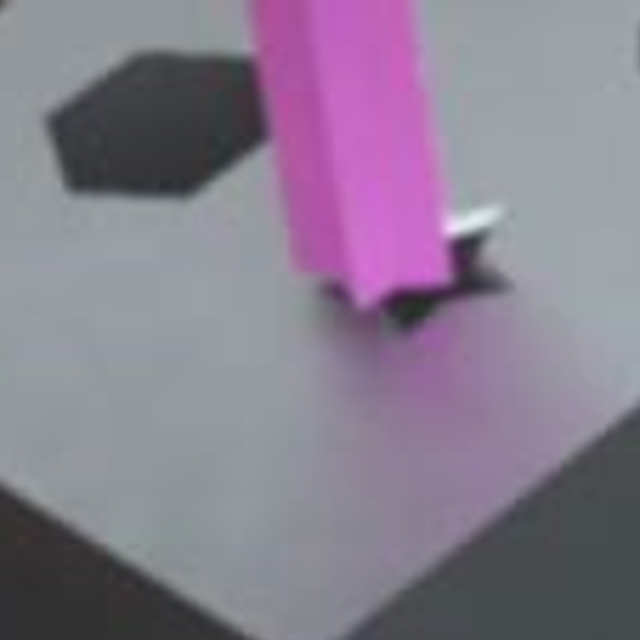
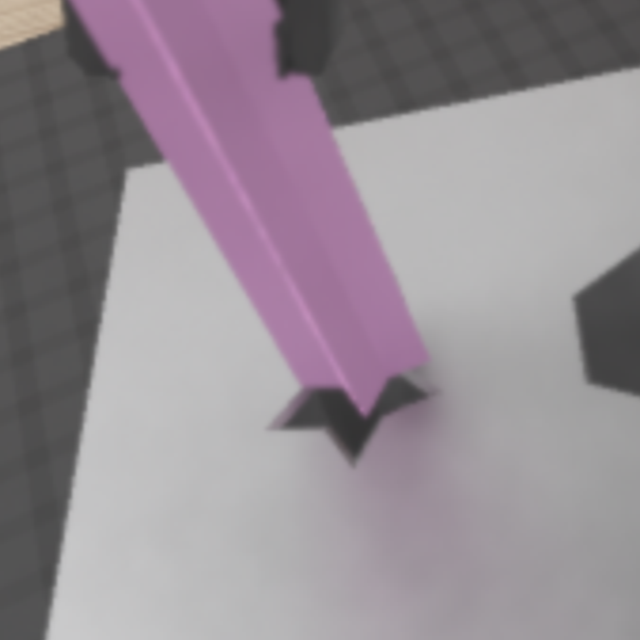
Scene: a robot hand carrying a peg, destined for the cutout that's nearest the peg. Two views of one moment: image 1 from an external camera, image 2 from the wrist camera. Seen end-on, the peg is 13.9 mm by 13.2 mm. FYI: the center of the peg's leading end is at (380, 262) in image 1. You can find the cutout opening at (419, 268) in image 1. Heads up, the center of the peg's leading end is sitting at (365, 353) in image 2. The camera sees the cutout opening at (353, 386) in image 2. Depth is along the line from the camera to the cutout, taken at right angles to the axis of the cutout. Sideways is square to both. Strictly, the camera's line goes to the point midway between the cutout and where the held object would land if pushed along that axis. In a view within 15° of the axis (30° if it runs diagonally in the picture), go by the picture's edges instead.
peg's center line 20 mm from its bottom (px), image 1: (347, 62)
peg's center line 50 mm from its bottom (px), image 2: (213, 50)
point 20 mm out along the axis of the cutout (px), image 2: (304, 265)
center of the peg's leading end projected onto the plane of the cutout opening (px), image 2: (369, 363)
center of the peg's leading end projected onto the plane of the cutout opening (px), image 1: (384, 277)

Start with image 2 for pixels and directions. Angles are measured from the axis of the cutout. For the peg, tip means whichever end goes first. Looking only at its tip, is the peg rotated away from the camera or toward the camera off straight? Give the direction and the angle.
Away from the camera, 7°

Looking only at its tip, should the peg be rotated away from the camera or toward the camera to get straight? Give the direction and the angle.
Toward the camera, 7°

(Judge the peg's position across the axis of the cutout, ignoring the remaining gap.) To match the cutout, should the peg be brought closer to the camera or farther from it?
Closer

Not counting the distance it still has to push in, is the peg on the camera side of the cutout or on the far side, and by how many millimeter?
On the far side, 2 mm.

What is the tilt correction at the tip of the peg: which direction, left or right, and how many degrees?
Left, 3°

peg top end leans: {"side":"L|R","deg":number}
{"side":"L","deg":3}

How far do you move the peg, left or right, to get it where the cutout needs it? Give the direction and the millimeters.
2 mm left

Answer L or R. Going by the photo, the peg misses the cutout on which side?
R
